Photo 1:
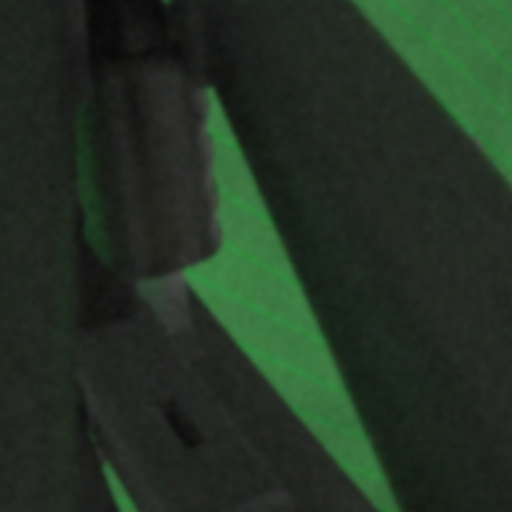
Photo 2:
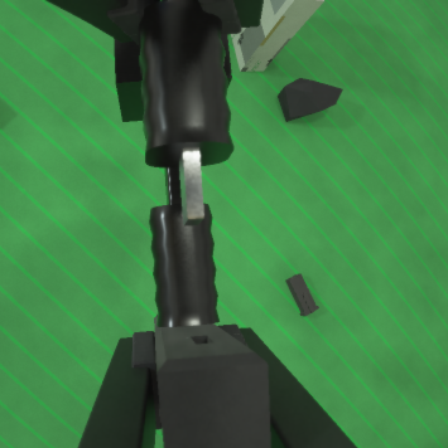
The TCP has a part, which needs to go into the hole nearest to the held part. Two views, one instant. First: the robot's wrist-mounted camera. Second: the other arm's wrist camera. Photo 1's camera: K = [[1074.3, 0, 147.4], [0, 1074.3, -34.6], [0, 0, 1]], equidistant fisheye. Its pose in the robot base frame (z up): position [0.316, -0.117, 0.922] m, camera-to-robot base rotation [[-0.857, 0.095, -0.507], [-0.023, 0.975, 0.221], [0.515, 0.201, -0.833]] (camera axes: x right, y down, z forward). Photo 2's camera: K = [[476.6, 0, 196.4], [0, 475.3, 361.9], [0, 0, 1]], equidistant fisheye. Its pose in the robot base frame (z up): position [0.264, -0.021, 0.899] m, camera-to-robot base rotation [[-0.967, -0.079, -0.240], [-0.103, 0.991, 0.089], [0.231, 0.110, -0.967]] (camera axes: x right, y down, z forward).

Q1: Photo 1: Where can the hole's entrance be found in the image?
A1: [180, 421]

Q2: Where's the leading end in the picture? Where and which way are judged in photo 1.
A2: [164, 310]

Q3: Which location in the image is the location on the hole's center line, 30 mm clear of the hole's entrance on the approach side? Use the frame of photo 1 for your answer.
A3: [158, 266]

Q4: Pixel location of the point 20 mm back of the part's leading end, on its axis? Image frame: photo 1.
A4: [147, 191]

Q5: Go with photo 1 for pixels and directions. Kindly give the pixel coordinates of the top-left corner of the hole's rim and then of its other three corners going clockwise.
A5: [154, 402], [174, 395], [207, 441], [186, 449]

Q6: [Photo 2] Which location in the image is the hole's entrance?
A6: [201, 339]

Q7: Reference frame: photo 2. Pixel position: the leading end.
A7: [193, 222]

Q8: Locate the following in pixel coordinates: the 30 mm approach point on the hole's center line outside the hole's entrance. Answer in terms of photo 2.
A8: [190, 181]

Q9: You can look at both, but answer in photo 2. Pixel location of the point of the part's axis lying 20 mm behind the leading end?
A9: [185, 122]

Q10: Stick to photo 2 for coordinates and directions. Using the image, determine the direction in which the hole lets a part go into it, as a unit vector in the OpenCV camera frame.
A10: [0.07, 0.98, 0.18]

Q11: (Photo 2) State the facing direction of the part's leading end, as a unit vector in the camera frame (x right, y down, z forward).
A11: [0.07, 0.98, 0.17]

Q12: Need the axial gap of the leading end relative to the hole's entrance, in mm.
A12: 22.2

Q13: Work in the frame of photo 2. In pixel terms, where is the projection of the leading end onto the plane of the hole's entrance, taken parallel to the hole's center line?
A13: [201, 339]

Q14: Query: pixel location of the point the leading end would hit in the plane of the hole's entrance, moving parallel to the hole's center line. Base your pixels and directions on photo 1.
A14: [180, 421]
